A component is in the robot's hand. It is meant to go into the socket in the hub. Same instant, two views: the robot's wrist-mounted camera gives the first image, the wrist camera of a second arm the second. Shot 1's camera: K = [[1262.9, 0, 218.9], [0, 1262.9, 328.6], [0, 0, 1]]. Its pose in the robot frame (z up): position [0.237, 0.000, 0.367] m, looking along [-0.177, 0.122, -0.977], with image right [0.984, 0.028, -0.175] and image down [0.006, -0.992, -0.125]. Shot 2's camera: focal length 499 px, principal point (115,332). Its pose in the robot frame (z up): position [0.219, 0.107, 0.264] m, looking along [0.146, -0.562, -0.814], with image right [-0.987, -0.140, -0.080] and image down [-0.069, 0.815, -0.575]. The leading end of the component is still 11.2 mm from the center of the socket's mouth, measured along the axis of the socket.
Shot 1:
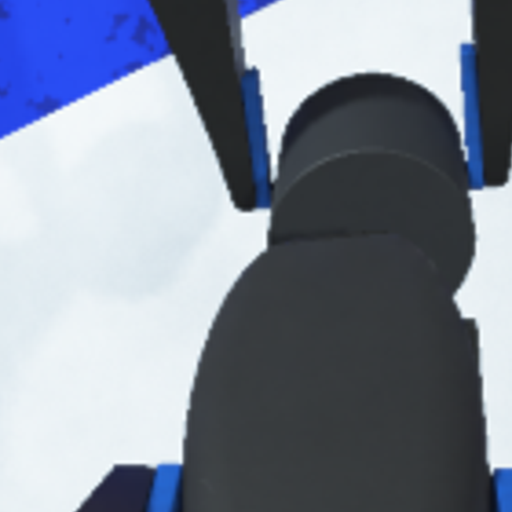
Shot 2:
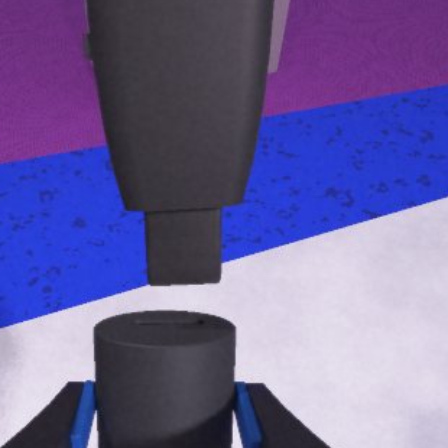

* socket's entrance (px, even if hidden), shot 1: (366,263)
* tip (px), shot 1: (337,242)
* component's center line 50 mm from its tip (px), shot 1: (336,388)
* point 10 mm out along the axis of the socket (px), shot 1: (366,295)
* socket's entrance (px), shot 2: (167,322)
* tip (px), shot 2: (184,283)
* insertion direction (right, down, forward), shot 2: [0.03, 0.96, 0.27]
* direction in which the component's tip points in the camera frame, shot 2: [0.08, 0.91, 0.41]
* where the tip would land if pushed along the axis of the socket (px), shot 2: (183,333)
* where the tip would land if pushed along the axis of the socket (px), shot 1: (338,208)
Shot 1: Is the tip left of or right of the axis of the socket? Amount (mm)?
left, 4.6 mm
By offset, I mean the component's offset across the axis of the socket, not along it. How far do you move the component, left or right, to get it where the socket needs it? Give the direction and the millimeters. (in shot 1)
4.6 mm right
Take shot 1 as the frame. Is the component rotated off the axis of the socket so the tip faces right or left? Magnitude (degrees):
left, 1°
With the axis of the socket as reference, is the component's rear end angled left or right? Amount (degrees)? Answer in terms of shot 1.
right, 1°
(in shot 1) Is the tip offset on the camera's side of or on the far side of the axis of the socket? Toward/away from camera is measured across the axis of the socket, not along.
camera's side
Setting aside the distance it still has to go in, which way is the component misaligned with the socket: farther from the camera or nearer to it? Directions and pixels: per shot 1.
Nearer
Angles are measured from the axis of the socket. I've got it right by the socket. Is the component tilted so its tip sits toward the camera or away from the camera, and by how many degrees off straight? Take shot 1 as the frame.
Tip away from the camera, 9°
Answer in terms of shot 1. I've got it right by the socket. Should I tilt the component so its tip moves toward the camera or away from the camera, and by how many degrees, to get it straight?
Tip toward the camera, 9°
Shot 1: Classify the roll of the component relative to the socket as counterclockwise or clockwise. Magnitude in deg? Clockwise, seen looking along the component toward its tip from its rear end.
0°
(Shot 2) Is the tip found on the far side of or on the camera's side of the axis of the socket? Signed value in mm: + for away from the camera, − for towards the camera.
-10.1
